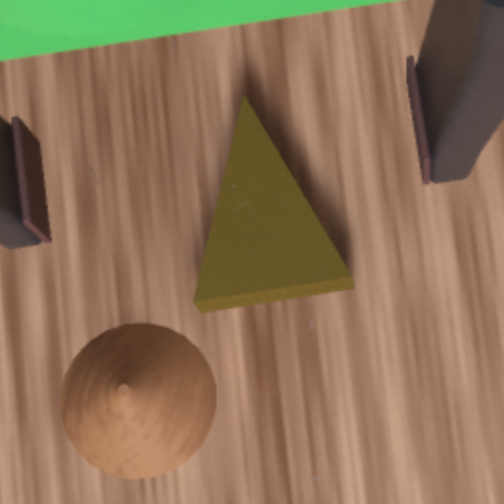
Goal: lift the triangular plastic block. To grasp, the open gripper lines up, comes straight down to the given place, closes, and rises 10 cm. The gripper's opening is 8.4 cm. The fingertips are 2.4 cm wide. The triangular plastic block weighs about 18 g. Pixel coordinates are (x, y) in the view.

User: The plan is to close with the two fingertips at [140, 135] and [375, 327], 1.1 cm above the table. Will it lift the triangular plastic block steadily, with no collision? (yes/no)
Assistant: yes
